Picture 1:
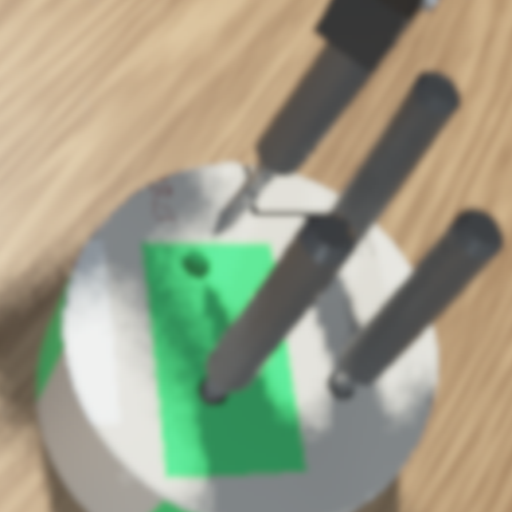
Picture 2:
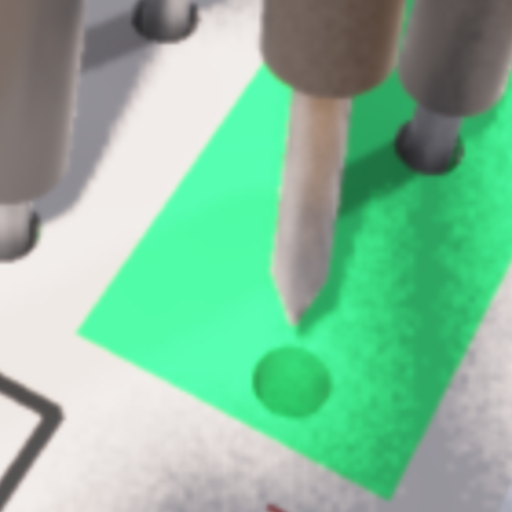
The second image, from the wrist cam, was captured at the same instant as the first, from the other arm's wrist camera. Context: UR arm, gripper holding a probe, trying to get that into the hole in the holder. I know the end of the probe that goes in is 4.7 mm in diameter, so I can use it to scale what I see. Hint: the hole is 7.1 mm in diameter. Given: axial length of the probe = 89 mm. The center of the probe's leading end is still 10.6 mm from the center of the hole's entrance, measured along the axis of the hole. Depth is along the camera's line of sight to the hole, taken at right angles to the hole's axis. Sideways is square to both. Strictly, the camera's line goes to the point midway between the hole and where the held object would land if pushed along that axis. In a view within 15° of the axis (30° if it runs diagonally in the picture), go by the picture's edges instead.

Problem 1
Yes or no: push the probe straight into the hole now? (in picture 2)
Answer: No. Swing the probe's tail end 4.3° right and 3.1° towards the camera, pivoting on its tip. Move the probe 0.0012 m right and 0.0009 m away from the camera. Then push it straight in.
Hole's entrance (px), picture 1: (196, 264)
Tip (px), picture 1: (213, 236)
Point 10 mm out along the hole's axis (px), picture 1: (209, 242)
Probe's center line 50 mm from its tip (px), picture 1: (313, 107)
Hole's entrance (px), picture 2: (291, 381)
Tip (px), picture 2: (293, 322)
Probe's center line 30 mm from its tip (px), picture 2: (323, 83)
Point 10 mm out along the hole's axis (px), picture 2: (307, 320)
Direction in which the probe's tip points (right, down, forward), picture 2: [-0.11, 0.78, 0.62]
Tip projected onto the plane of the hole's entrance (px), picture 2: (276, 387)
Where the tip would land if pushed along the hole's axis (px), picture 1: (200, 260)
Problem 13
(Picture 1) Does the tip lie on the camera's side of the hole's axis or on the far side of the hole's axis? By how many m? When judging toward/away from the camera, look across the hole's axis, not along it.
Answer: Far side, 0.0015 m
